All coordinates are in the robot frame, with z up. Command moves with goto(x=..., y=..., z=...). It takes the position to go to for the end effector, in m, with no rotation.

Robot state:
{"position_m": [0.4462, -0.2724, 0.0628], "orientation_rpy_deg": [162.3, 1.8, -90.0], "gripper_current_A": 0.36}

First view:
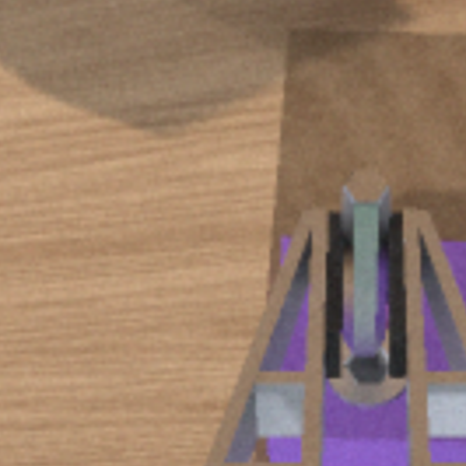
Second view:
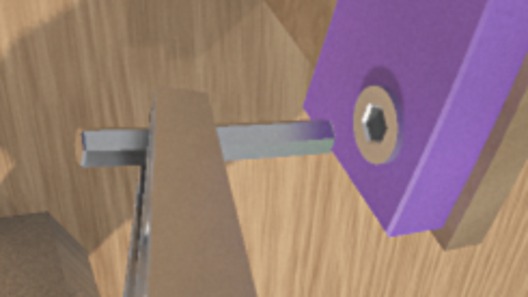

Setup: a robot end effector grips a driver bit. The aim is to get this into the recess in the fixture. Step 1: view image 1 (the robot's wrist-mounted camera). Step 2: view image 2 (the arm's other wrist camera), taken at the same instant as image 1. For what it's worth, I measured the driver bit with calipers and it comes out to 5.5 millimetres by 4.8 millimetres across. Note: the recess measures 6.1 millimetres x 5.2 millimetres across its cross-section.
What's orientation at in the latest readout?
[162.3, 1.8, -90.0]
